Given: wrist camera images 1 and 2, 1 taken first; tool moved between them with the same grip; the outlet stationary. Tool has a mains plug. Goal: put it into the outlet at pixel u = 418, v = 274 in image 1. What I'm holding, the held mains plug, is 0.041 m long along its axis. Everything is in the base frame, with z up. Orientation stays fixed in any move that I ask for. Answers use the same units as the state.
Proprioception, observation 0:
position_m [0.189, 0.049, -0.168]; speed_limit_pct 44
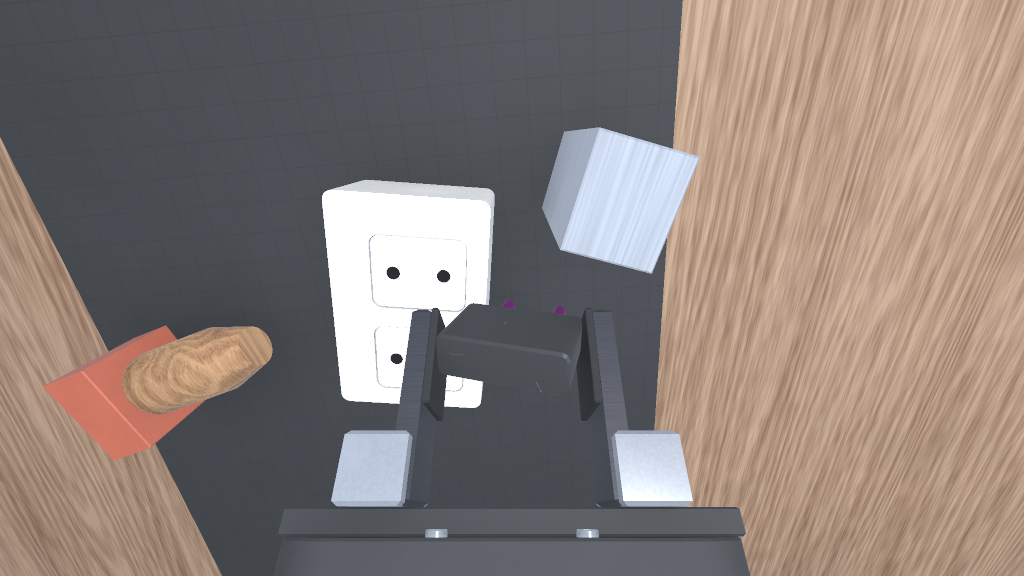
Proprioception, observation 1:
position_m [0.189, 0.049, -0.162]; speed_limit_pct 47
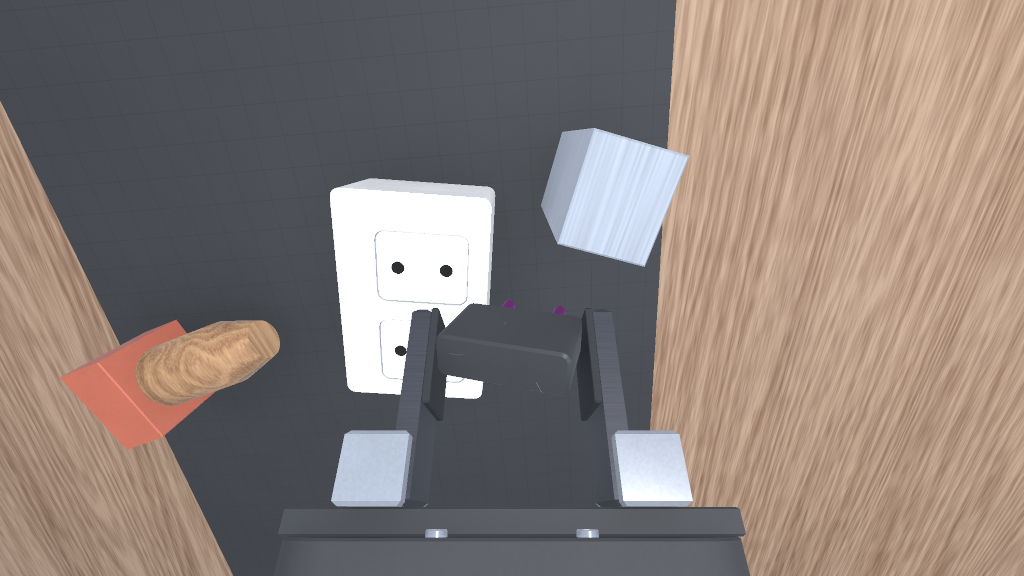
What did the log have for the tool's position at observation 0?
[0.189, 0.049, -0.168]
